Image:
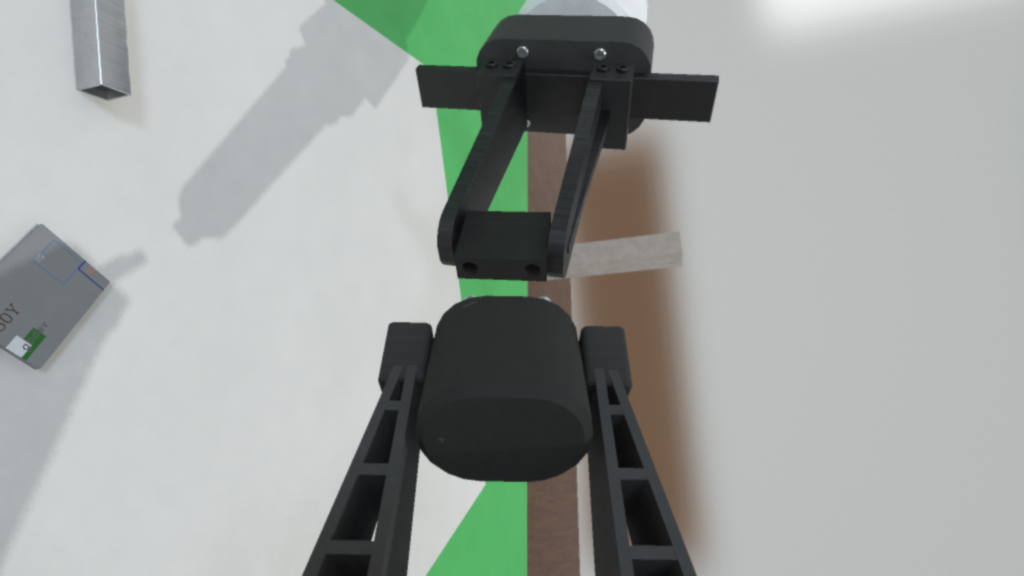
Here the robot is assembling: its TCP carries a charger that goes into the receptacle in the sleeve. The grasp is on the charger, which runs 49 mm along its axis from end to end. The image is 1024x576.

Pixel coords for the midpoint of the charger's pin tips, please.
[507, 301]
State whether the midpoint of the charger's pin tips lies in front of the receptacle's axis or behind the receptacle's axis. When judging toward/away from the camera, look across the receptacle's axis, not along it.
In front
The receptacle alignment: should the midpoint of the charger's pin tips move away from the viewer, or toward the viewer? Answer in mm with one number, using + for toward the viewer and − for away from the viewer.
-7.7
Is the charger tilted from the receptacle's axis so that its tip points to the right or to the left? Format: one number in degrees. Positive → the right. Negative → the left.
-4.0
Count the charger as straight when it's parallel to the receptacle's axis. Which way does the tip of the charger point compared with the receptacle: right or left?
Left
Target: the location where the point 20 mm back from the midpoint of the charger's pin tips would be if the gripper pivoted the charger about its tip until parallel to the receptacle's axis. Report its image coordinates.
[497, 361]
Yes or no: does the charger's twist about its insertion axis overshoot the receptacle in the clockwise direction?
Yes
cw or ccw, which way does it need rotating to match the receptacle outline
ccw
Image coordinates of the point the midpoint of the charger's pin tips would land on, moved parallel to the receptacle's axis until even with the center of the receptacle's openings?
[515, 252]
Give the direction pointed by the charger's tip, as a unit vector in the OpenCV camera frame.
[0.00, -0.51, 0.86]
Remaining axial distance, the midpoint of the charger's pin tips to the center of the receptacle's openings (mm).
20.0 mm
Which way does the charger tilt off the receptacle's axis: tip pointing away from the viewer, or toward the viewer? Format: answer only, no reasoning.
Away
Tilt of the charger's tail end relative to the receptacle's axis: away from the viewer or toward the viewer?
Toward
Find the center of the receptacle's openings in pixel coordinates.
[500, 269]
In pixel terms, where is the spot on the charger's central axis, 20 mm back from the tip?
[506, 347]
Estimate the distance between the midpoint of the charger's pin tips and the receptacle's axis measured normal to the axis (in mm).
8.4
